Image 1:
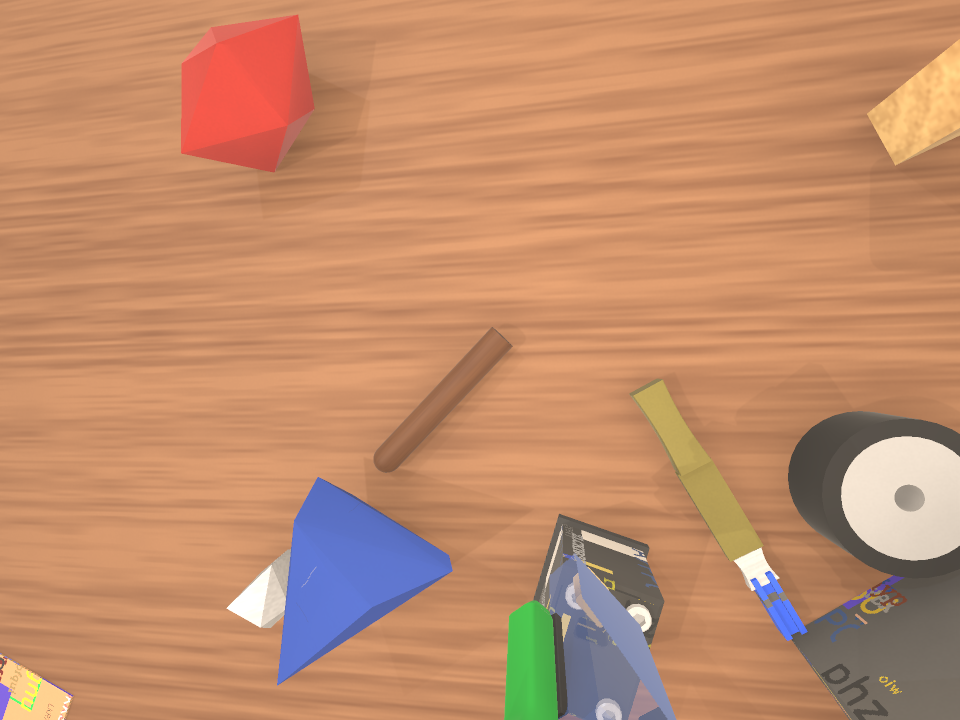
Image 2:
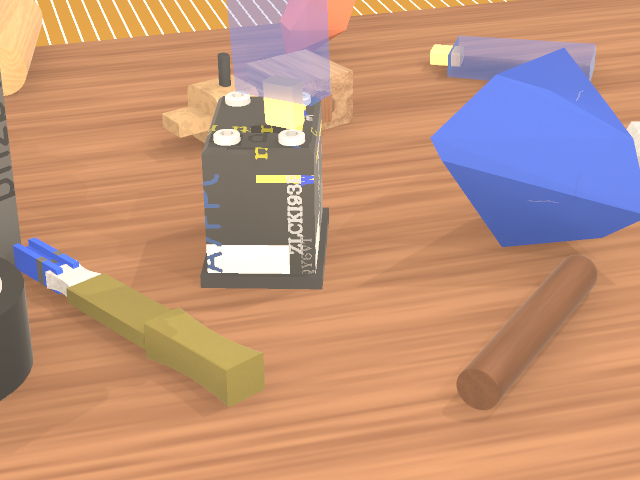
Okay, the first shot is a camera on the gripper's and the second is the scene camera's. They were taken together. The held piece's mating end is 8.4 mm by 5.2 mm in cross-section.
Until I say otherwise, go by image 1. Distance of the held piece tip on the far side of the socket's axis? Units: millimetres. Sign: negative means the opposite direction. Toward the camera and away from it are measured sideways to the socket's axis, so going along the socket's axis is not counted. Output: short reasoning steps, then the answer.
Image 1: tip at [590, 584], socket at [593, 632]
Image 2: tip at [284, 123], socket at [267, 128]
Let g be the gap along the axis, d the offset away from image 1's camera, and s the offset to the right in image 1
s ≈ 0.9 mm
In image 1 it looks -10.0 mm out along the axis: 0.49 g + 0.87 d - 0.01 s = -10.0
In image 2 it looks 1.0 mm out along the axis: 0.93 g + 0.35 d - 0.12 s = 1.0
Solving: g = 7.0 mm, d = -15.4 mm
Answer: -15.4

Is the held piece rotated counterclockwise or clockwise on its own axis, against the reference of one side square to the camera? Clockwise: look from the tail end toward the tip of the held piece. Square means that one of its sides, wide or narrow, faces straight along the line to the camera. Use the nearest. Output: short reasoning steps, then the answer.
Across its tip, its midline runs from [583, 590] to [598, 577]
Square to the camera, that would run from [580, 585] to [600, 582]
So it's rolled about 31° counterclockwise
Answer: counterclockwise

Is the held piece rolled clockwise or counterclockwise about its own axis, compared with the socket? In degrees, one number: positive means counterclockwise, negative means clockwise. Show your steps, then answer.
Across its tip, its midline runs from [583, 590] to [598, 577]
Matched to the socket, that would run from [587, 593] to [593, 574]
So it's rolled about 30° clockwise
Answer: -30
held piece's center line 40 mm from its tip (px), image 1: [617, 708]
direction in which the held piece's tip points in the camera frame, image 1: [0.12, 0.00, 0.99]
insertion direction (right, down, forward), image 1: [0.16, 0.02, 0.99]
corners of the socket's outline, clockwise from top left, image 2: [250, 124], [286, 124], [284, 132], [248, 132]
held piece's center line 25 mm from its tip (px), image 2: [277, 18]
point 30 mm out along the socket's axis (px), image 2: [263, 8]
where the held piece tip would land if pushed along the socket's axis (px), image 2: [285, 151]
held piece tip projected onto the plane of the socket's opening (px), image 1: [589, 571]
